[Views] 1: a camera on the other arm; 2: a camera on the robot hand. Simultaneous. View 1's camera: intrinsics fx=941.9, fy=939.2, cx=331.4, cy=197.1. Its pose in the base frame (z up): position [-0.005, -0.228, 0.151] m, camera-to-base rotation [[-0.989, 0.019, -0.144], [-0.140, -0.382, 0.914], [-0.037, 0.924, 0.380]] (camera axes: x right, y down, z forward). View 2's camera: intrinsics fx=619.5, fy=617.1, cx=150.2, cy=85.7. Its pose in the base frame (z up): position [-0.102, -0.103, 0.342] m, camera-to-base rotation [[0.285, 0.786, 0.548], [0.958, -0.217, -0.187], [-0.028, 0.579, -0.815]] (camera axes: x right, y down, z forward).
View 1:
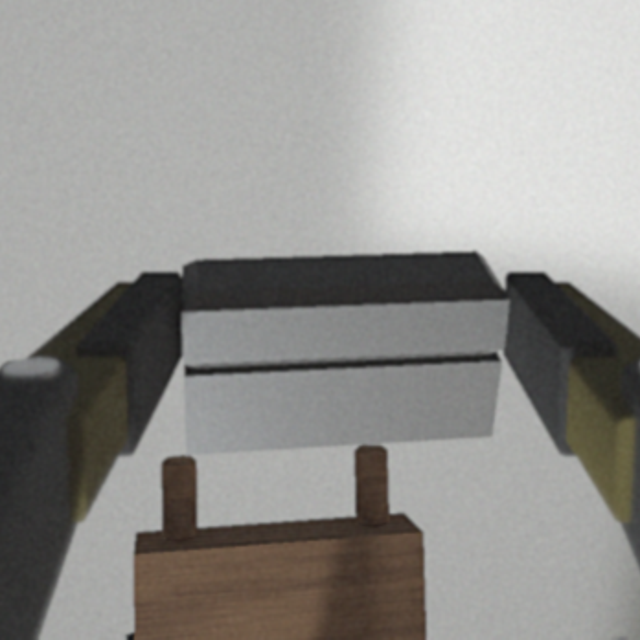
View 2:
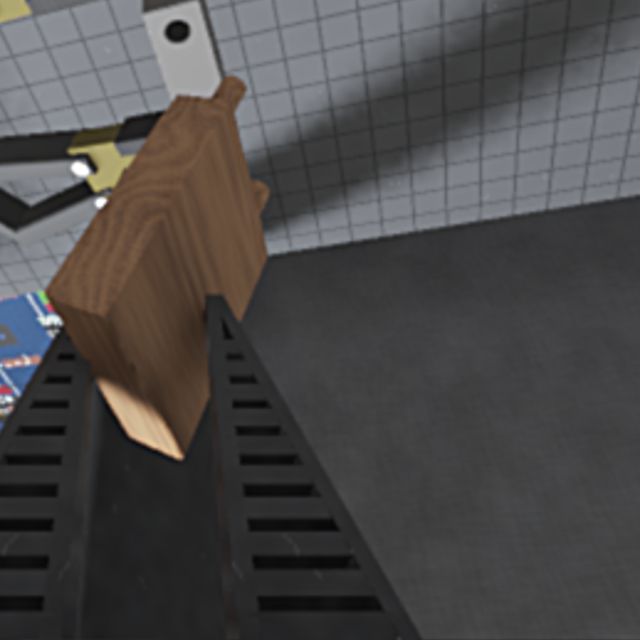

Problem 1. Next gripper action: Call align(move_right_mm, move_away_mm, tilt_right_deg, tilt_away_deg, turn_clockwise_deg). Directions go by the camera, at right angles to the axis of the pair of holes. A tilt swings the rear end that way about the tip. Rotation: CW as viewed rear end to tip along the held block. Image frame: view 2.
align(-9.4, -6.5, 28, -4, -2)

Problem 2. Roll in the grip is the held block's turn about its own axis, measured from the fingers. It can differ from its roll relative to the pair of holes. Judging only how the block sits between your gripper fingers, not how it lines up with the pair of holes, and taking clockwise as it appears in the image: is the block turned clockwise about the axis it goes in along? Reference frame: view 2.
No

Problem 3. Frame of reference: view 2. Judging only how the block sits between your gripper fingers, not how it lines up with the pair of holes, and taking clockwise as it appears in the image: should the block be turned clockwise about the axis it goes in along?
Yes
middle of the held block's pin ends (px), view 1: [276, 452]
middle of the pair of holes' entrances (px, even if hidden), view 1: [336, 419]
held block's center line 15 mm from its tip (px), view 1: [278, 552]
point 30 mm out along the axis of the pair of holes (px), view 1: [328, 579]
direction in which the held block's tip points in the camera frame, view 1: [-0.02, -1.00, 0.07]
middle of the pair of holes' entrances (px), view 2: [195, 87]
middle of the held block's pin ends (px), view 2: [247, 138]
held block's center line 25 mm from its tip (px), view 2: [200, 230]
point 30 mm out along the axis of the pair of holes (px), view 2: [205, 181]
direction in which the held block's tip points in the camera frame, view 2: [0.45, -0.62, 0.64]
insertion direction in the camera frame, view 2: [0.00, -0.57, 0.82]
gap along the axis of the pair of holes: 12.1 mm
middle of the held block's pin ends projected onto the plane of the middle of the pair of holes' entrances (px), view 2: [240, 104]
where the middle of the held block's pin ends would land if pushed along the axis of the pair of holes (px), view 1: [277, 386]

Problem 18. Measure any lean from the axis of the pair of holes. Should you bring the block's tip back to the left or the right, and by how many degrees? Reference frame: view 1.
The right, 3°

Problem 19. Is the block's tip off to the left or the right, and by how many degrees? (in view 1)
The left, 3°
